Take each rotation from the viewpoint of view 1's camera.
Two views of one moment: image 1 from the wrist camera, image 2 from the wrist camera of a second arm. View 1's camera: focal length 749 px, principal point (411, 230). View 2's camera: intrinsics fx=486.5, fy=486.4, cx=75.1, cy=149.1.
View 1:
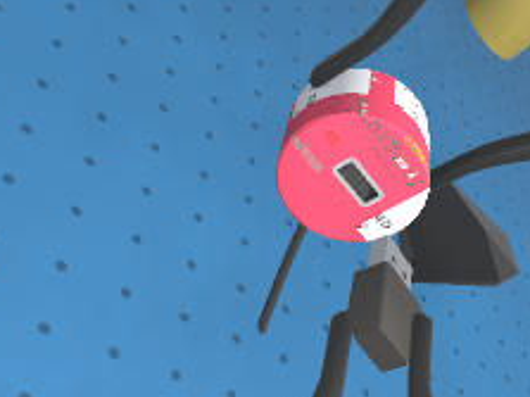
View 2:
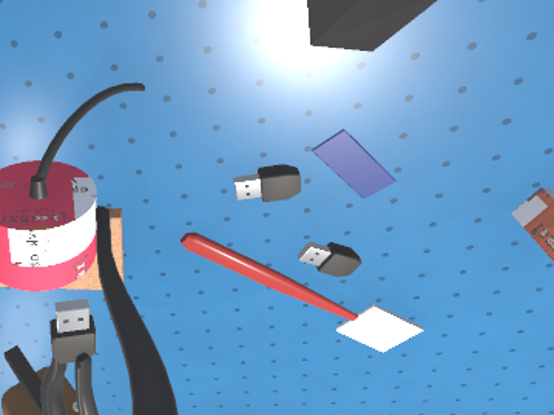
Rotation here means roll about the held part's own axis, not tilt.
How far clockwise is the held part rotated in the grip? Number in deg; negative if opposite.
-26

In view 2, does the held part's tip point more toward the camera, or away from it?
Toward

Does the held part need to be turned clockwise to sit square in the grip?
Yes
